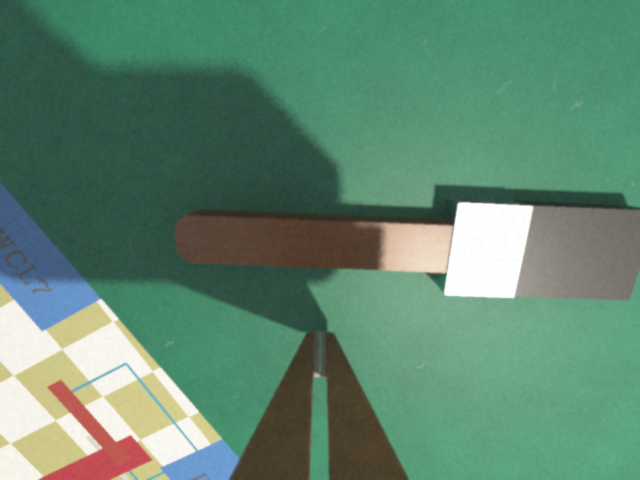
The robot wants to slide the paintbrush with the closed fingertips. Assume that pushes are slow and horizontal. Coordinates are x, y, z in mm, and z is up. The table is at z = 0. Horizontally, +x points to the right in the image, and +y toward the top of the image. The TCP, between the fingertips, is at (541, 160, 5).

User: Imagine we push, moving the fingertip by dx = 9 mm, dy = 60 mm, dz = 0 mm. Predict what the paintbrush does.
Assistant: It slides, and turns clockwise by about 20° (seen from above).

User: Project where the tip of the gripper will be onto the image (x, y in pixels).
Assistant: (344, 193)

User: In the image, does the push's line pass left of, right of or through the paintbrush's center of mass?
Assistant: Left of it

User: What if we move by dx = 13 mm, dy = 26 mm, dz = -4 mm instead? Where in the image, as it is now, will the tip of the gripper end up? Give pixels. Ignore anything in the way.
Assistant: (352, 274)

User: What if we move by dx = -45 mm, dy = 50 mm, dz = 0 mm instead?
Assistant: (200, 220)

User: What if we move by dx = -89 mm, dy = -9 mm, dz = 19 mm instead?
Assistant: (80, 386)
